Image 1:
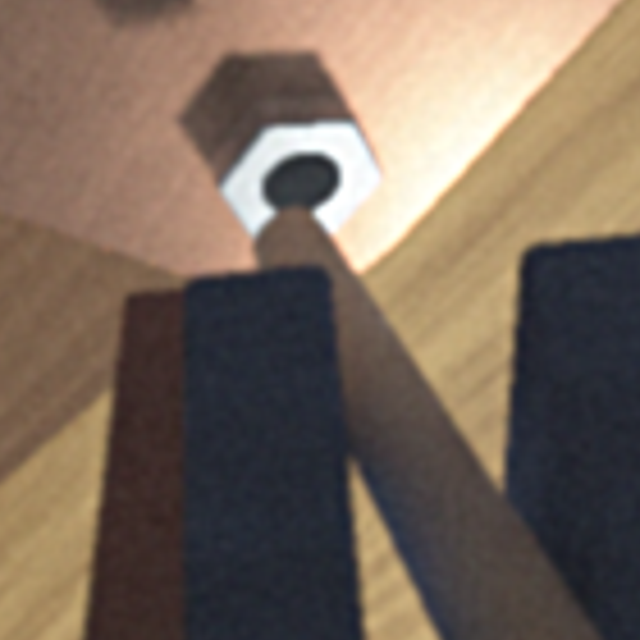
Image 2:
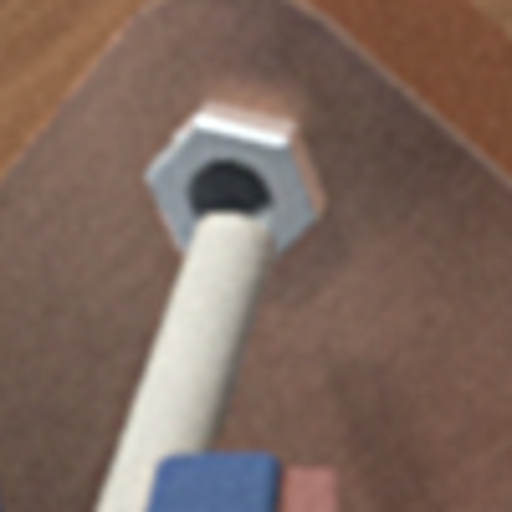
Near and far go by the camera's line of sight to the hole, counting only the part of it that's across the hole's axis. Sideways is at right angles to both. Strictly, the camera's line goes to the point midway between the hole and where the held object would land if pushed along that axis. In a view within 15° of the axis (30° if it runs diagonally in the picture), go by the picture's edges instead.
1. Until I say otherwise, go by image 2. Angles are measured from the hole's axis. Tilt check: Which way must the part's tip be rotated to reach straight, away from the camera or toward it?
The tip must be rotated 20.8° away from the camera.
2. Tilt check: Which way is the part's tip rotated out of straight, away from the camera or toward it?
The tip is rotated 20.8° toward the camera.
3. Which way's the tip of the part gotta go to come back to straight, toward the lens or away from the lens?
Away
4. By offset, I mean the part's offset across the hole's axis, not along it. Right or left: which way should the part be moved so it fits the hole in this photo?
left
